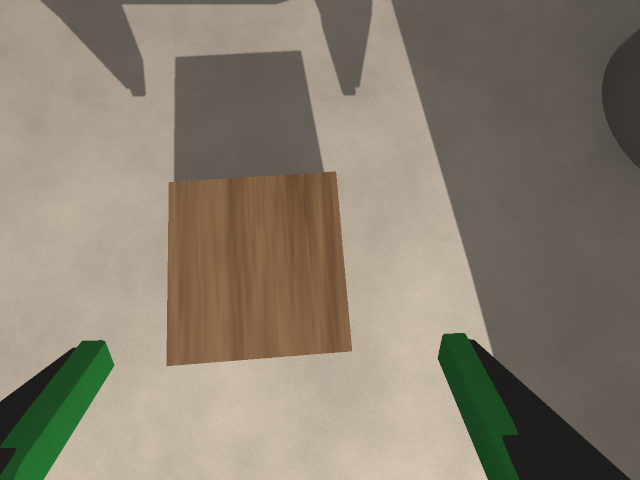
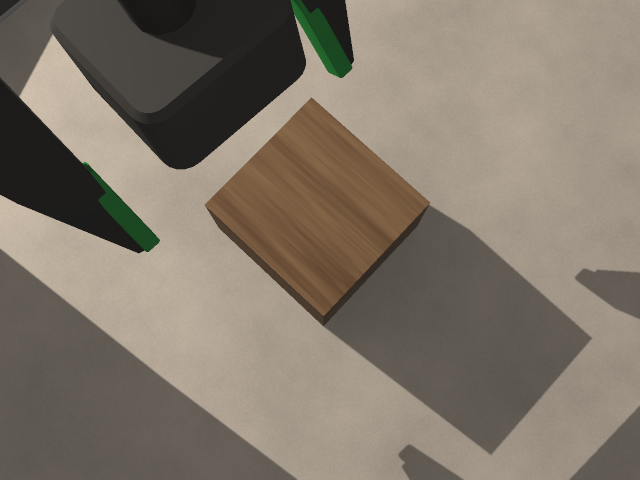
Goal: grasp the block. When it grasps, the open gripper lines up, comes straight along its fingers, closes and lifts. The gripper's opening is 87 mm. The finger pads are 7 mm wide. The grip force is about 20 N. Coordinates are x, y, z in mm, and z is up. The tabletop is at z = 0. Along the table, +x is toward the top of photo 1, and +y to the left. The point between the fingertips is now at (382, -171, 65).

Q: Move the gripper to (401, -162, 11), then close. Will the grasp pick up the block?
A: Yes.

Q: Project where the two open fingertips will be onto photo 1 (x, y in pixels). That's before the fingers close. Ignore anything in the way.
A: (165, 291) and (371, 287)

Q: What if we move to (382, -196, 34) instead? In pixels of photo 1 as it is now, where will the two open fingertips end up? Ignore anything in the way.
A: (230, 343) and (477, 338)

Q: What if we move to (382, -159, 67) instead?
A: (58, 353) and (396, 346)

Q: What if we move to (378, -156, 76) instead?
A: (10, 377) and (389, 369)

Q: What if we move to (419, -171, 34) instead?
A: (169, 239) and (404, 236)

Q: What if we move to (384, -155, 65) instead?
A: (47, 345) and (376, 339)

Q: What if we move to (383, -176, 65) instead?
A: (128, 346) and (455, 339)
